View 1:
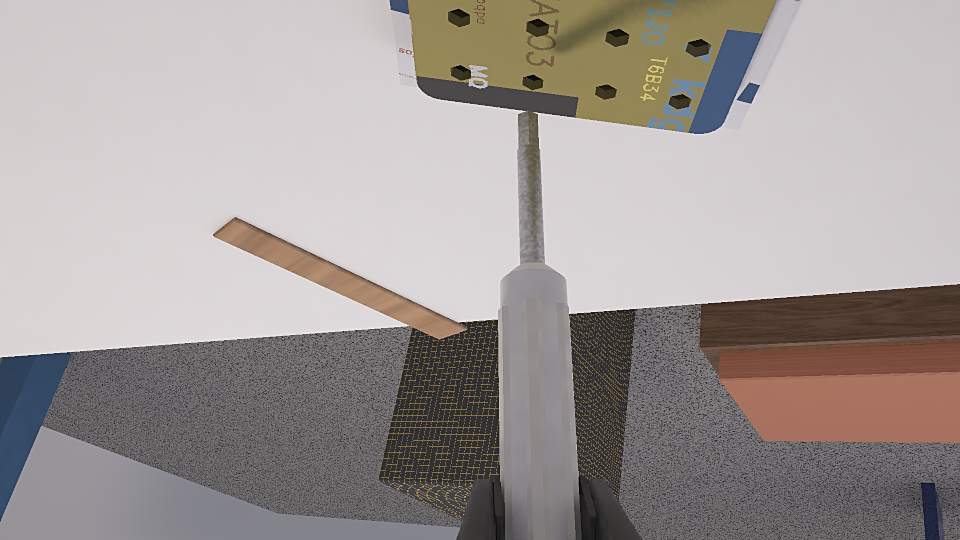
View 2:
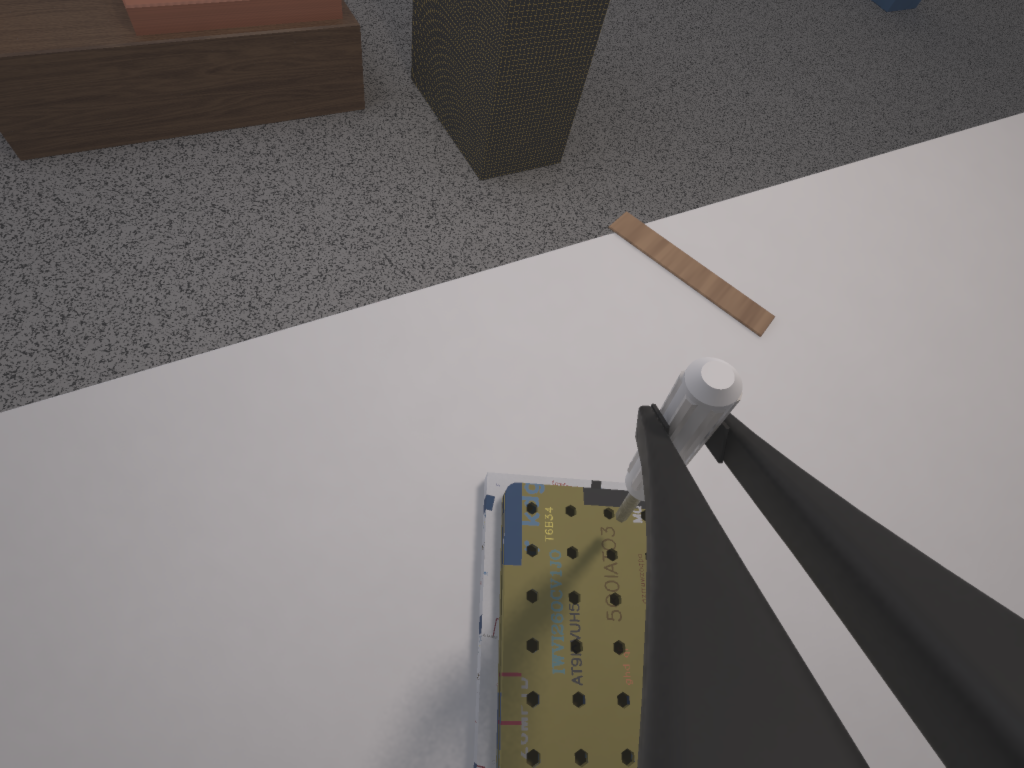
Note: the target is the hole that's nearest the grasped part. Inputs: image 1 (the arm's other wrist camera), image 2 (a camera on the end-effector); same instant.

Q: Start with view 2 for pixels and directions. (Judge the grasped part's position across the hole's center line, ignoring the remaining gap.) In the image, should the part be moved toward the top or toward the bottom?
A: Top
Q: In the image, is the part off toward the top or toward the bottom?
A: Bottom
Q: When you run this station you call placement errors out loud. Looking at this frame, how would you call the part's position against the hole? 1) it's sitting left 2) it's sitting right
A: 1
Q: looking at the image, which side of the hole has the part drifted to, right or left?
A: left
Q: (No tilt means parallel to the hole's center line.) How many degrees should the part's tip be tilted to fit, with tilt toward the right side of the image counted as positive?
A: -10°
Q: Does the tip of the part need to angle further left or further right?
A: Further left
